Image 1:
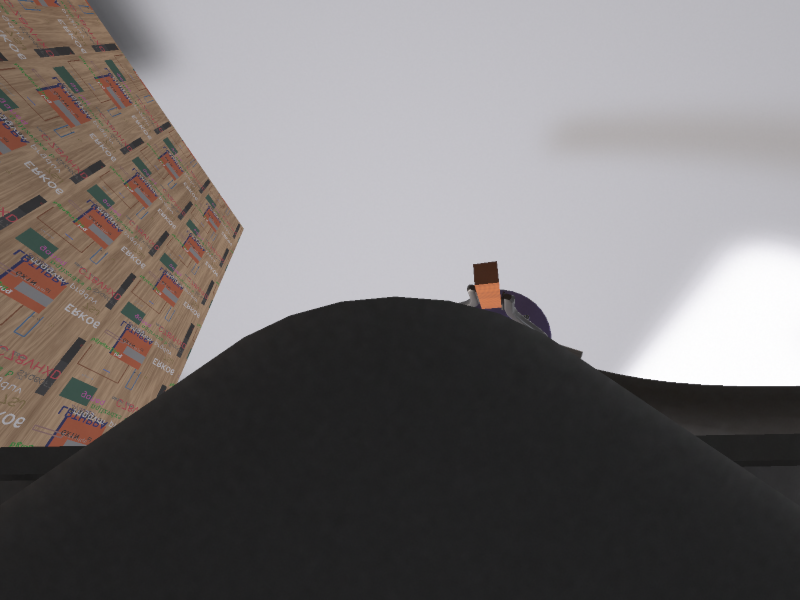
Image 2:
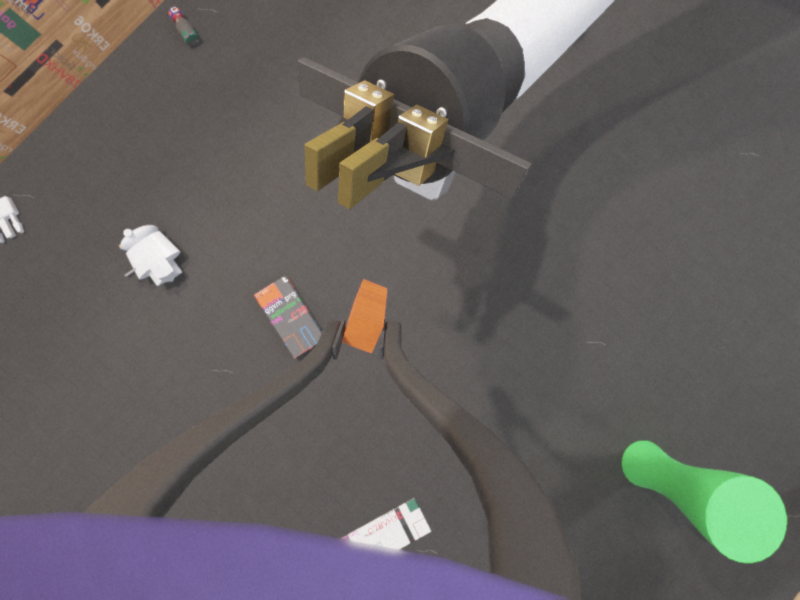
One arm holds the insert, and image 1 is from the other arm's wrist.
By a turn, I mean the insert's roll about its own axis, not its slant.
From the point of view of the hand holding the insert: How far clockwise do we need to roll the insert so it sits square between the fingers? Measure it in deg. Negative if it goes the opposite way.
-23
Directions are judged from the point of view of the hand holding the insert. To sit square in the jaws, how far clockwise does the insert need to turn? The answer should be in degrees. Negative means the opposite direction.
-23
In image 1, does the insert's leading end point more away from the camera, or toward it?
toward
